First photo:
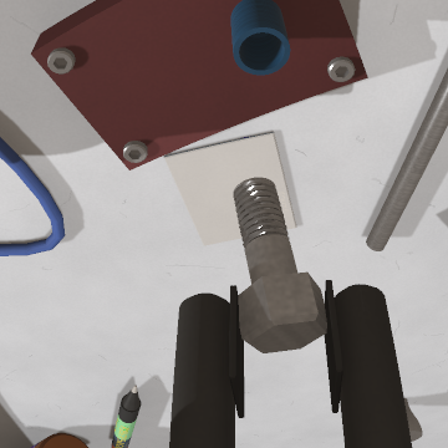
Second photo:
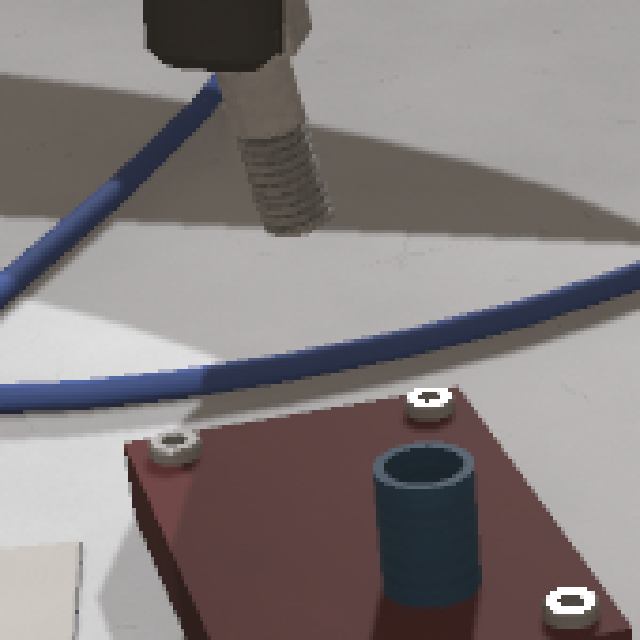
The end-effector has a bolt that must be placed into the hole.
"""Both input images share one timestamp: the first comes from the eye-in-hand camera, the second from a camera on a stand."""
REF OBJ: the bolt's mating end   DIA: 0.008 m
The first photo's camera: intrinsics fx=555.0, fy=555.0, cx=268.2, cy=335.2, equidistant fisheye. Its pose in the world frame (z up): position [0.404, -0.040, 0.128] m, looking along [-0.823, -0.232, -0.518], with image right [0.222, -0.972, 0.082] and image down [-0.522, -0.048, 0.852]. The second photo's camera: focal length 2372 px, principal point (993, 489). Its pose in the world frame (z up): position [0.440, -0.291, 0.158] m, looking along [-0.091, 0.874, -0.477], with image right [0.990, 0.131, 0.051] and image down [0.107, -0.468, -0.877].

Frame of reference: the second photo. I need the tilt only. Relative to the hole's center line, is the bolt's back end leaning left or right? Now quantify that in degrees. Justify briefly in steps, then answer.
Tip at (298, 221)
10 mm back along its center line: (274, 140)
If it were straight, that would be at (290, 135)
The difference has a component of 16.2 px left
At about 9.64 px/mm, that's 16.2 / 9.64 = 1.7 mm
Its back end leans asin(1.7 / 10) = 10° that way, so its tip points right
Answer: Left, 10°
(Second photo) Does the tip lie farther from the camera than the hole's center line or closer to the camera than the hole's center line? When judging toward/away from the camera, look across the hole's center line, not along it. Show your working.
The second photo: tip at (298, 221), hole at (423, 465)
The first photo: tip at (254, 190), hole at (261, 51)
Let g be the gap along the axis, d the offset away from the second photo's camera, and s the offset to the right in the second photo
s ≈ -11.3 mm
In the second photo it looks 27.7 mm out along the axis: 0.88 g + 0.47 d + 0.01 s = 27.7
In the first photo it looks -5.0 mm across the axis (right is positive): -1.0 d - 0.05 s = -5.0
Solving: g = 28.6 mm, d = 5.6 mm
Answer: Farther
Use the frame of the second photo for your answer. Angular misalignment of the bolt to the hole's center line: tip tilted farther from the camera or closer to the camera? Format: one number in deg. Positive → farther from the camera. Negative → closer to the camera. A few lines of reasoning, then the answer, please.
If it were straight, the bolt would be seen about 68° from end-on
It's seen about 64° from end-on
Its back end leans 68 - 64 = 4° closer to the camera, so its tip points farther from the camera
Answer: 4
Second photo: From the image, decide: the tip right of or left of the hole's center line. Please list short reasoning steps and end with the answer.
Tip at (298, 221), hole at (423, 465)
Gap along the axis ≈ 28.6 mm
Pushed straight in, it lands at (320, 450)
Its miss has a component of 101.4 px left
Scale that way ≈ 8.94 px/mm
Offset = 101.4 / 8.94 = 11.3 mm
Answer: Left
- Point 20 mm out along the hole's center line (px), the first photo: (270, 106)
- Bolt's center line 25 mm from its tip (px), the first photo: (283, 314)
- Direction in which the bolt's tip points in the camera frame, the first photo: [-0.19, -0.91, 0.37]
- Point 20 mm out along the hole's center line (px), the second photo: (412, 306)
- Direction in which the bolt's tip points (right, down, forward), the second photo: [0.09, 0.81, 0.58]
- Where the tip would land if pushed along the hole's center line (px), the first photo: (245, 100)
